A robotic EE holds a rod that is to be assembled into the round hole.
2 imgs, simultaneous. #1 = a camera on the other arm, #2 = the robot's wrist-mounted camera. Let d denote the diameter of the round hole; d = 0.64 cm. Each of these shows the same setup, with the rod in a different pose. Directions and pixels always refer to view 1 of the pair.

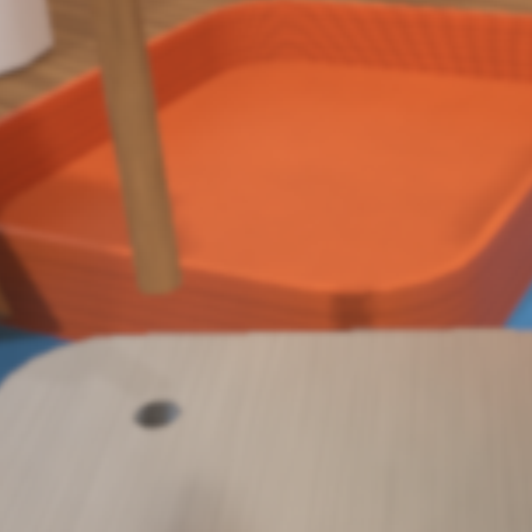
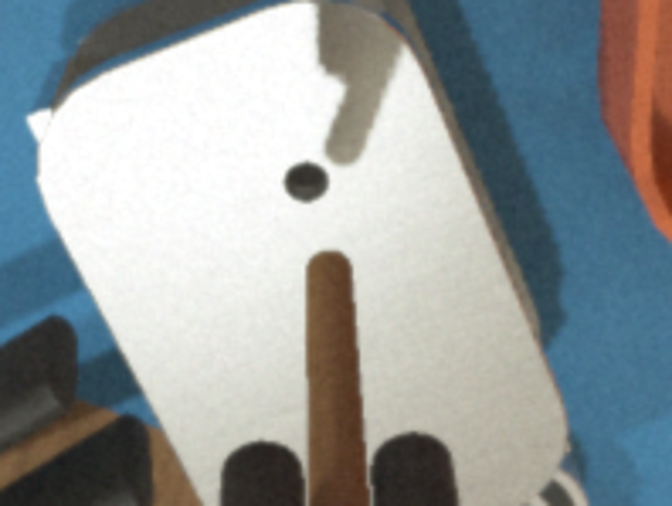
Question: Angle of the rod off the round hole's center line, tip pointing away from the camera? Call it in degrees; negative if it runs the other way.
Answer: -0.2

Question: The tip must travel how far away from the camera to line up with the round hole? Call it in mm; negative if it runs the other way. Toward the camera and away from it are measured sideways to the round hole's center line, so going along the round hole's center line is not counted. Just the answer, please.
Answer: -1

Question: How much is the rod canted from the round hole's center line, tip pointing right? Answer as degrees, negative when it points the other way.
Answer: 0.7
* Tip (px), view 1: [160, 283]
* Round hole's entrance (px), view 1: [157, 414]
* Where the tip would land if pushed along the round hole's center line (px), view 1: [178, 406]
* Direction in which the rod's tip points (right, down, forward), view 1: [0.07, 0.91, 0.41]
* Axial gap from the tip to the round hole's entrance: 19 mm

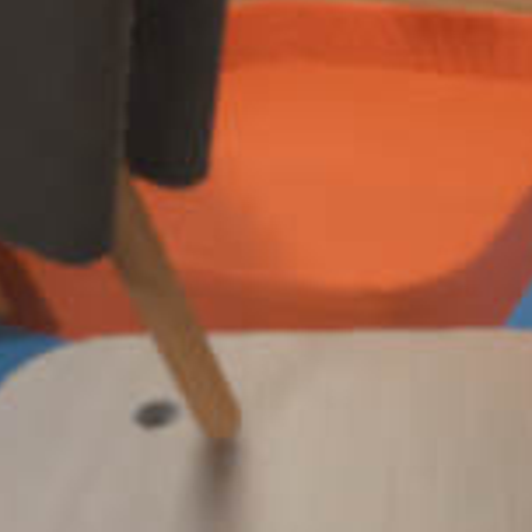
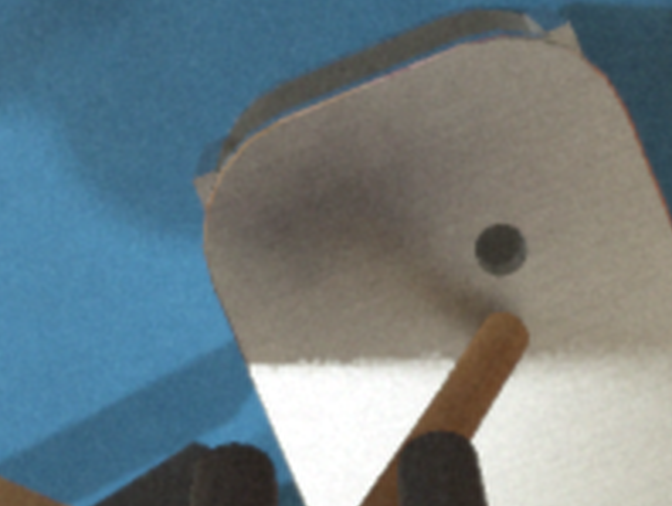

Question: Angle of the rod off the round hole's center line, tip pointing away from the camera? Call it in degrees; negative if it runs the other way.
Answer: 21.3

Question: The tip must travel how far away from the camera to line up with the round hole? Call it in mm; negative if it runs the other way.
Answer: 6

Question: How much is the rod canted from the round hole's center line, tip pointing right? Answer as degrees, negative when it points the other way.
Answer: 11.4
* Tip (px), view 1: [220, 420]
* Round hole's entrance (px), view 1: [157, 414]
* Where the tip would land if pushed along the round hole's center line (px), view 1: [221, 428]
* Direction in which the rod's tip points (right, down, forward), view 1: [0.17, 0.66, 0.73]
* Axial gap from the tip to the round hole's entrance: 1 mm

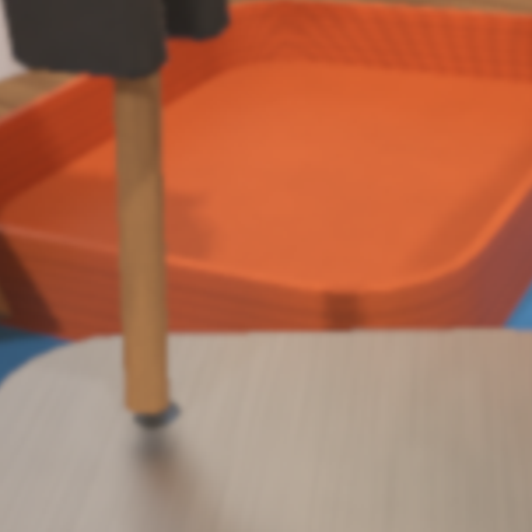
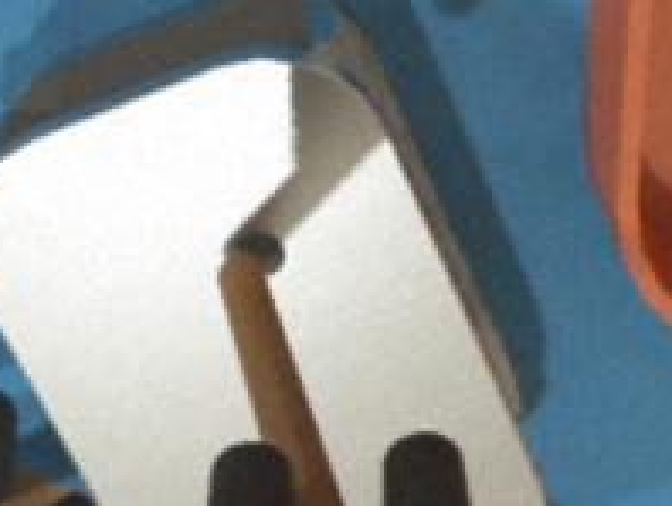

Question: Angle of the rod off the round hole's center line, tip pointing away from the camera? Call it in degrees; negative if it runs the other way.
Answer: -9.4

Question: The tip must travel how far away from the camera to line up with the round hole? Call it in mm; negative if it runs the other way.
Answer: 2

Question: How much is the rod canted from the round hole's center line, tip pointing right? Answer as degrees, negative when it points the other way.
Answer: -6.7
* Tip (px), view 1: [147, 404]
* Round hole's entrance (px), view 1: [157, 414]
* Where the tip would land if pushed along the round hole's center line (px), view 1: [150, 424]
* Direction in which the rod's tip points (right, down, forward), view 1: [-0.01, 0.97, 0.24]
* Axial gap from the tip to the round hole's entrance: 3 mm

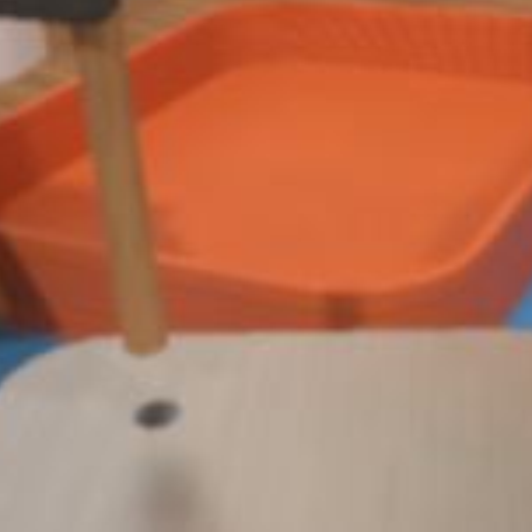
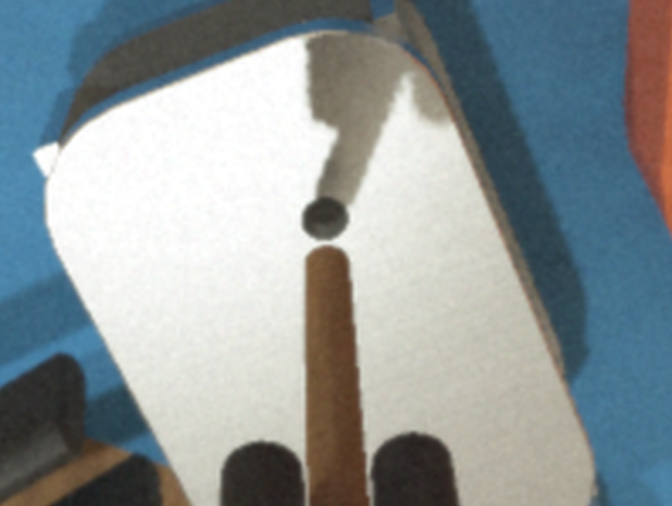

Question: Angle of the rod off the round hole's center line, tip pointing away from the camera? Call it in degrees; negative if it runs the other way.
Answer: 0.0

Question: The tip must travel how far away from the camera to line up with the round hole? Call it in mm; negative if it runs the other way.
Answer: 0

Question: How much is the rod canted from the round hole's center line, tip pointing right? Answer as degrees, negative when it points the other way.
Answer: 0.0
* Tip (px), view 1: [146, 344]
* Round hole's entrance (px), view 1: [157, 414]
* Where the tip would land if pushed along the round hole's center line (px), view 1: [157, 414]
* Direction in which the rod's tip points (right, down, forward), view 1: [0.06, 0.91, 0.41]
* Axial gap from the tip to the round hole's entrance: 11 mm

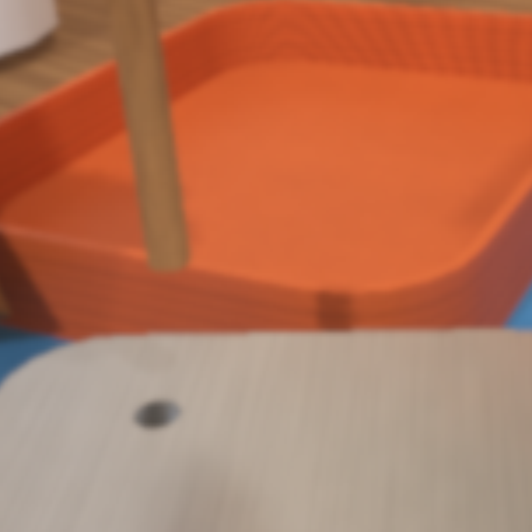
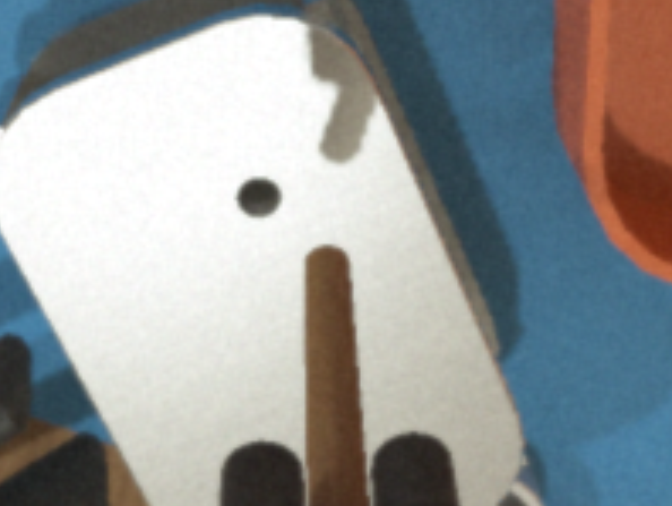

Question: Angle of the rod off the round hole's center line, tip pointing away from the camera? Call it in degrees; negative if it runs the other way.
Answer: 1.2

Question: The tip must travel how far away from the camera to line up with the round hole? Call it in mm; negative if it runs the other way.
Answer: -7

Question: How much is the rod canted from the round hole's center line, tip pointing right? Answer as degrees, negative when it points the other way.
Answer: 0.2
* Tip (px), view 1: [169, 261]
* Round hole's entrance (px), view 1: [157, 414]
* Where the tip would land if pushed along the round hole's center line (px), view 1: [186, 380]
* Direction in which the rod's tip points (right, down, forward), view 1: [0.06, 0.90, 0.43]
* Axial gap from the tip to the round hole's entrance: 19 mm

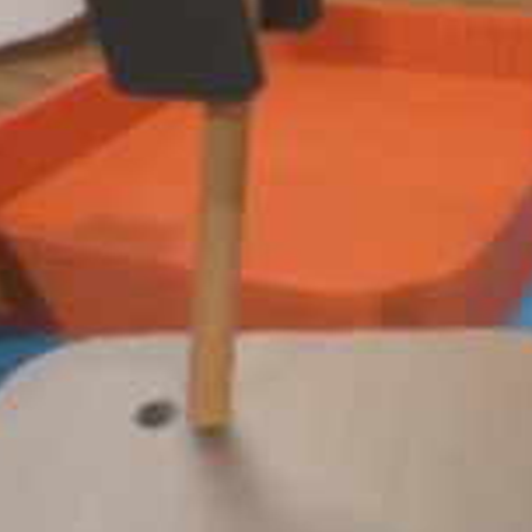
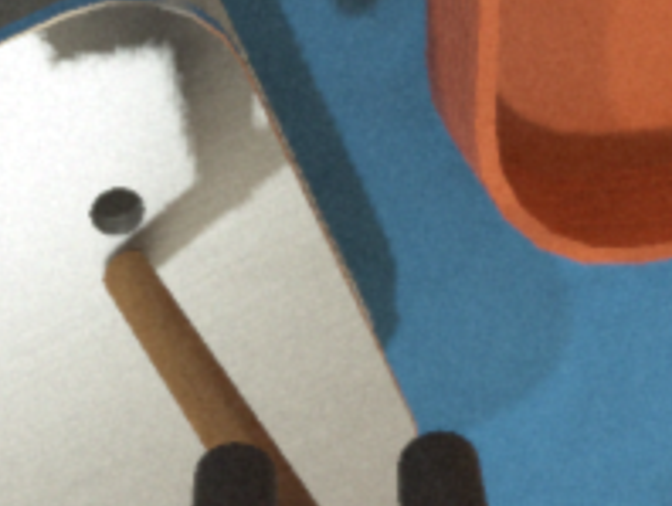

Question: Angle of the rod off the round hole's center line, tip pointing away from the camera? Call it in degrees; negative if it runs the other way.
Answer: -10.9

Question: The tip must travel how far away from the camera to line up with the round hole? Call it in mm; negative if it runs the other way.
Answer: 4

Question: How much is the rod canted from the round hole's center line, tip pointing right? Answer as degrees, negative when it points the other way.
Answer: -10.9
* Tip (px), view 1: [207, 418]
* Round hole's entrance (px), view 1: [157, 414]
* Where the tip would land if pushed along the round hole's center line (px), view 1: [208, 423]
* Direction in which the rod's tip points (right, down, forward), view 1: [-0.09, 0.98, 0.20]
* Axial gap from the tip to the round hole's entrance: 1 mm
